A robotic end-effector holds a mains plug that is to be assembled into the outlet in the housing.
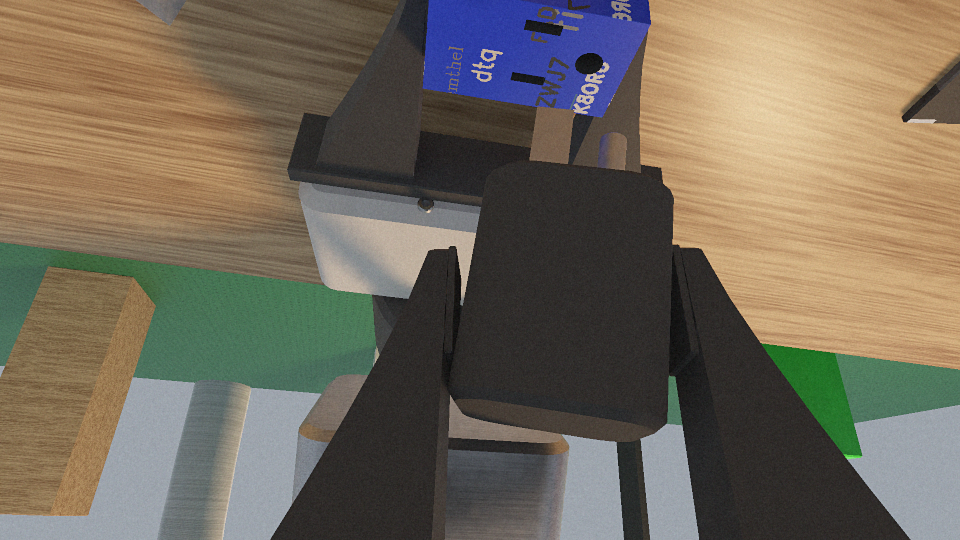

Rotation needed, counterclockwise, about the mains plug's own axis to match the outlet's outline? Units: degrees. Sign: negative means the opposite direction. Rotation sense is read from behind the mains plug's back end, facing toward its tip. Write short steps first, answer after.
Across its tip, its midline runs from (536, 130) to (626, 139)
Matched to the outlet, that would run from (537, 125) to (623, 145)
So it's rolled about 11° counterclockwise
Answer: -11
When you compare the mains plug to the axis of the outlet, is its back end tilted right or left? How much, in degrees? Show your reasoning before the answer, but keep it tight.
Tip at (580, 135)
50 mm back along its center line: (550, 414)
If it were straight, that would be at (586, 414)
The difference has a component of 36.5 px left
At about 7.05 px/mm, that's 36.5 / 7.05 = 5.2 mm
Its back end leans asin(5.2 / 50) = 6° that way, so its tip points right
Answer: left, 6°
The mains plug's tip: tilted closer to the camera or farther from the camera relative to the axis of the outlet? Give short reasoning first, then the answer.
If it were straight, the mains plug would be seen about 50° from end-on
It's seen about 53° from end-on
Its back end leans 53 - 50 = 3° farther from the camera, so its tip points closer to the camera
Answer: closer
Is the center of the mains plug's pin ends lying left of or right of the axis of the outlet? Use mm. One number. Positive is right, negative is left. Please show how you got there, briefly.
Tip at (580, 135), outlet at (560, 59)
Gap along the axis ≈ 19.2 mm
Pushed straight in, it lands at (579, 59)
Its miss has a component of 18.9 px right
Scale that way ≈ 5.12 px/mm
Offset = 18.9 / 5.12 = 3.7 mm
Answer: 3.7
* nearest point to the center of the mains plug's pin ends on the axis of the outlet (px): (560, 134)
